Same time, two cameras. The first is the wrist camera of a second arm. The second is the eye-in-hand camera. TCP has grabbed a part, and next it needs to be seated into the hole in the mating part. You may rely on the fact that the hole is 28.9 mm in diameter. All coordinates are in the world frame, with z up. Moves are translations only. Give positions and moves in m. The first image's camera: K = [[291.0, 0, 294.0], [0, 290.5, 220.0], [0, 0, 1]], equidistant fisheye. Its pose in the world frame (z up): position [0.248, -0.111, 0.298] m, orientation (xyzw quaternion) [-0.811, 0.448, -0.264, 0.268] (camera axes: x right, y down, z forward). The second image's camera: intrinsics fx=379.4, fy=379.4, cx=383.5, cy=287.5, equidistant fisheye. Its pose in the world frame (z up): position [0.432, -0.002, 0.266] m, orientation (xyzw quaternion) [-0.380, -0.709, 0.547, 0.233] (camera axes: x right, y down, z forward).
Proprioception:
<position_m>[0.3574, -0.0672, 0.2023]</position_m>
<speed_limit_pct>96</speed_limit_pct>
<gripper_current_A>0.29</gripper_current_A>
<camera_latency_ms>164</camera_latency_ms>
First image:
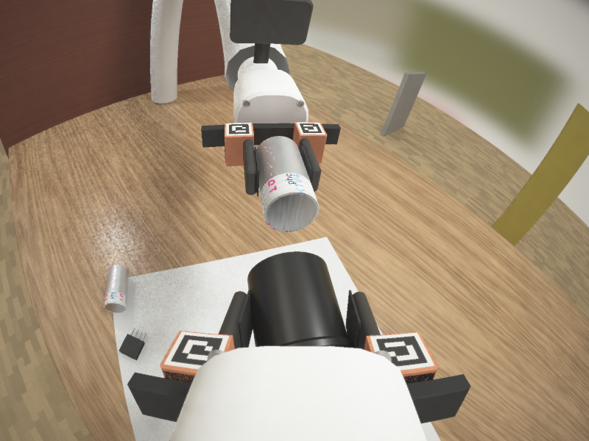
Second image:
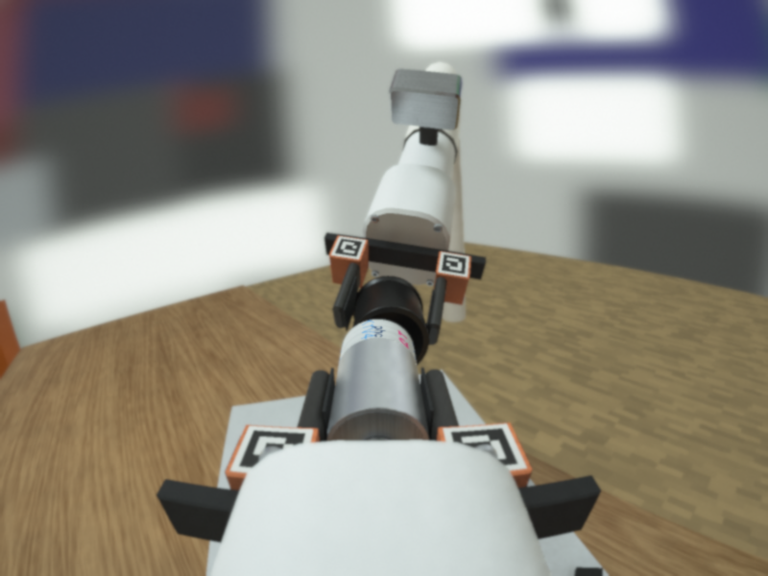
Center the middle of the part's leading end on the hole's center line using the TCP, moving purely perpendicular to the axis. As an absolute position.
[0.3542, -0.0636, 0.1919]
